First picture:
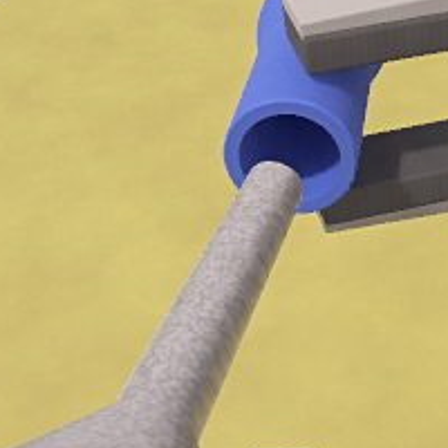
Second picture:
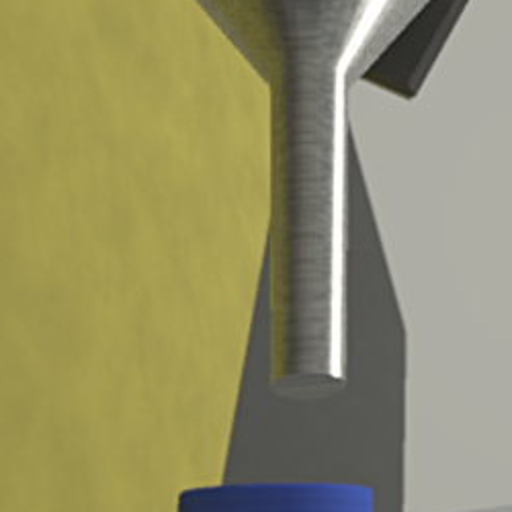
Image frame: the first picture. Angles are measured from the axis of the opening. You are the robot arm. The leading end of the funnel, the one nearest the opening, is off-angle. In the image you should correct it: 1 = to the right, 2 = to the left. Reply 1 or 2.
2

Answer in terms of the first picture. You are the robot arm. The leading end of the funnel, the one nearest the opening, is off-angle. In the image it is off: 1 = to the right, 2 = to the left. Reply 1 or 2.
1

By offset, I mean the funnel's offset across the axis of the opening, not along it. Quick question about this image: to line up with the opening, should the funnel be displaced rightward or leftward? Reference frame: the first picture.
It should be displaced rightward.

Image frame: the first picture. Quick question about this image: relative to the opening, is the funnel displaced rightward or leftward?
It's displaced leftward.

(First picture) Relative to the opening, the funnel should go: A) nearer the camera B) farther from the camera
B

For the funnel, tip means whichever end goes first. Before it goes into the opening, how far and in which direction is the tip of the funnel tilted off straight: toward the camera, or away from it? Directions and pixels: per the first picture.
9° toward the camera
